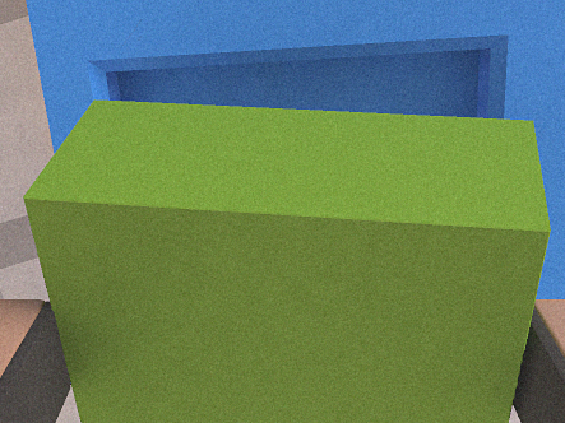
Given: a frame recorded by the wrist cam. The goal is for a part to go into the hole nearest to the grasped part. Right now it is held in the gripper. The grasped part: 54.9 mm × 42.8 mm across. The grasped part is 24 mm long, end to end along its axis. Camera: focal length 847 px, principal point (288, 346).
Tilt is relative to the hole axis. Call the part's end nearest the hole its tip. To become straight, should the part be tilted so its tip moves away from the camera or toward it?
It should be tilted so its tip moves away from the camera.
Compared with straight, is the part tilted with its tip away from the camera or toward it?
It's tilted with its tip toward the camera.
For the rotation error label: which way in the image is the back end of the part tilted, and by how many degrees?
Left, 9°
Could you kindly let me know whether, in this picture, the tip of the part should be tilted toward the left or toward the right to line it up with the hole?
The tip should be tilted toward the left.
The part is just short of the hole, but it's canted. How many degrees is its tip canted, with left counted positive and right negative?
-9°
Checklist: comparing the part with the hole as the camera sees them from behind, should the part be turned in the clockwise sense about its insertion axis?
No
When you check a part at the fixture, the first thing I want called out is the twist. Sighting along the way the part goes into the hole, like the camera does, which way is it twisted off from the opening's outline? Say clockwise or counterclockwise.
clockwise
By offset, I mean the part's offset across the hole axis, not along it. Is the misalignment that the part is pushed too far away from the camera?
Yes
